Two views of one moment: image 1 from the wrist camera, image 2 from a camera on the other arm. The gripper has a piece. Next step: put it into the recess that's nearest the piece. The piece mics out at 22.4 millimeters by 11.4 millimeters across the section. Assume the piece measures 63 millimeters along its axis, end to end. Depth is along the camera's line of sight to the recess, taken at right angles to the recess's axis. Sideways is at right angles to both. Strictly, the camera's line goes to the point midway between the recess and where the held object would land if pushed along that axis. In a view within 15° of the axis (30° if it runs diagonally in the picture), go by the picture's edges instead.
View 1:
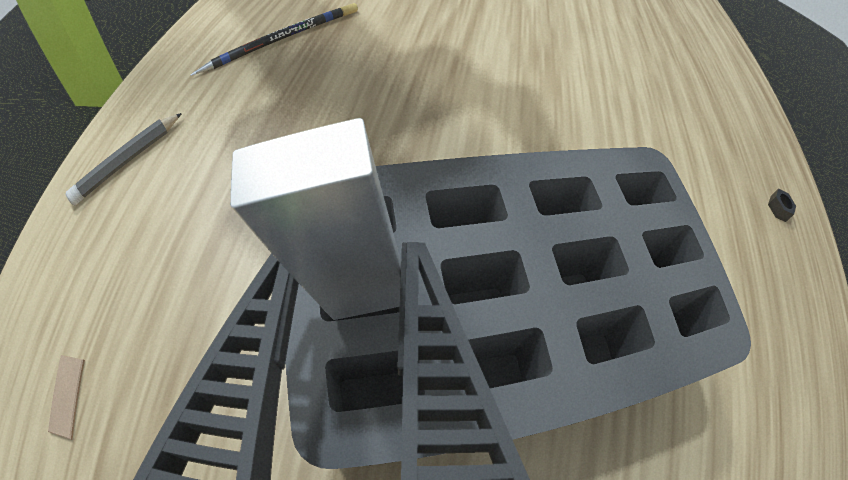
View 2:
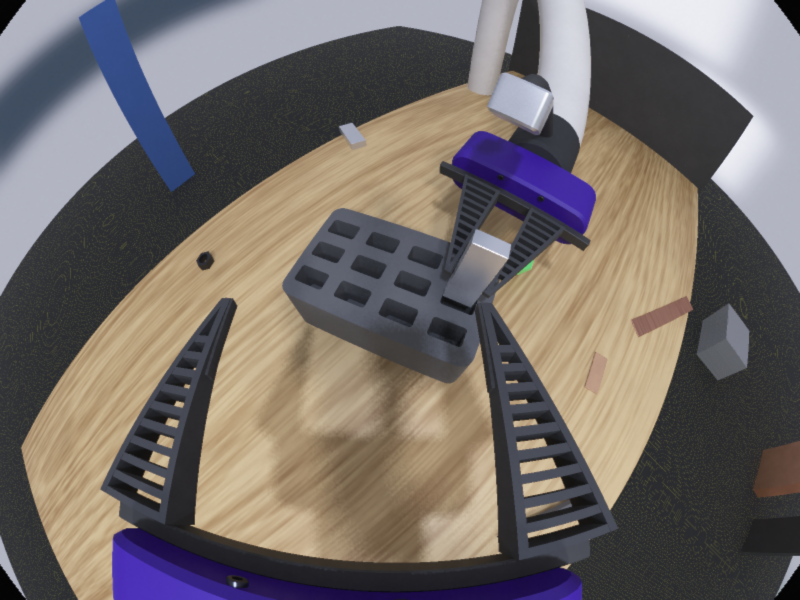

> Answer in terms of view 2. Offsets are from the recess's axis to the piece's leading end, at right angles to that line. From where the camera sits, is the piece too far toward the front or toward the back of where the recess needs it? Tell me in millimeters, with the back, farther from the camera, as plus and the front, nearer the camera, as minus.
+2 mm
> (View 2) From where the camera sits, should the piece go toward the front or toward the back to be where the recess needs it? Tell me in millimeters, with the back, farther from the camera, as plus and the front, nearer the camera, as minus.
-2 mm
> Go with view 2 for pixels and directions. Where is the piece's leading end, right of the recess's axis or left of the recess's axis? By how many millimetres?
Left, 2 mm
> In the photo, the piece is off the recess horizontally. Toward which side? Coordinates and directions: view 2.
The left side
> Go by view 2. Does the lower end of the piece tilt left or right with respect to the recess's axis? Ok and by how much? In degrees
Left, 7.1°
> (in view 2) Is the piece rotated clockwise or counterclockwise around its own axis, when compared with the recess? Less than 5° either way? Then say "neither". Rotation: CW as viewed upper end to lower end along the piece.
neither
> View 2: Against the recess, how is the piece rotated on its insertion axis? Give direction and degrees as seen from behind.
Anticlockwise 2.1°
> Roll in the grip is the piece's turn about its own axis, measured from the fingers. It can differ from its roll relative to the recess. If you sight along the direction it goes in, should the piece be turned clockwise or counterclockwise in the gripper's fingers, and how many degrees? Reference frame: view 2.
Clockwise, 12.4 degrees
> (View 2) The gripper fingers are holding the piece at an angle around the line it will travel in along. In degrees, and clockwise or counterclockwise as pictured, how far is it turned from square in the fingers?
12.4 degrees, counterclockwise
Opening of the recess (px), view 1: x=362, y=293
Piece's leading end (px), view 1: x=368, y=293
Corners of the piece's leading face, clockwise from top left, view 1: x=327, y=283, x=403, y=267, x=410, y=304, x=332, y=320
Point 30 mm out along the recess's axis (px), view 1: x=353, y=242
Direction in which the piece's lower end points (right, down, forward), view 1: [0.06, 0.43, 0.90]
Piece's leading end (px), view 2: x=459, y=295
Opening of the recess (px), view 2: x=459, y=301
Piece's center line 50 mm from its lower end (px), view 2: x=484, y=256
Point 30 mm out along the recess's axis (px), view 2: x=467, y=280
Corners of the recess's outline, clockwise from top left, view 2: x=446, y=286, x=478, y=299, x=472, y=316, x=439, y=303
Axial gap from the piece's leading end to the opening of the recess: 4 mm
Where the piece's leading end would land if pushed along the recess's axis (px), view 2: x=458, y=297
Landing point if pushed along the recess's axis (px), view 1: x=368, y=299
